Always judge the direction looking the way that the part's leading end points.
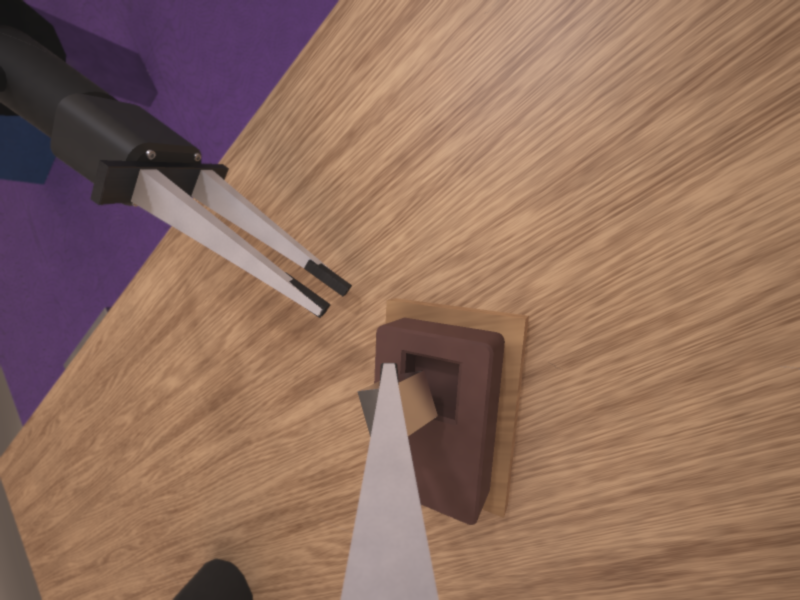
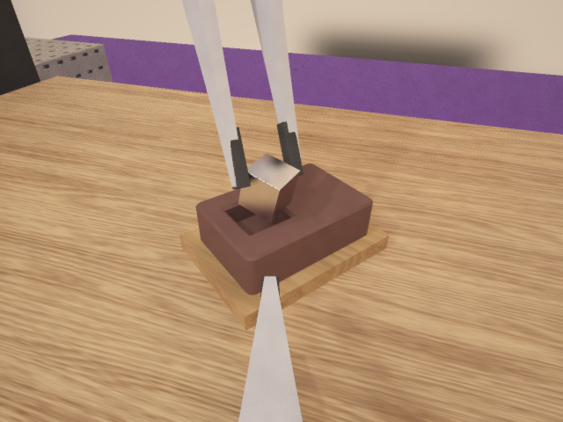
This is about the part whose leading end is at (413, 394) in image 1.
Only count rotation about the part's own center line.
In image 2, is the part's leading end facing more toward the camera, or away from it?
away
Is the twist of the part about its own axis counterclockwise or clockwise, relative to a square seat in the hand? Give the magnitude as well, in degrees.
26° counterclockwise
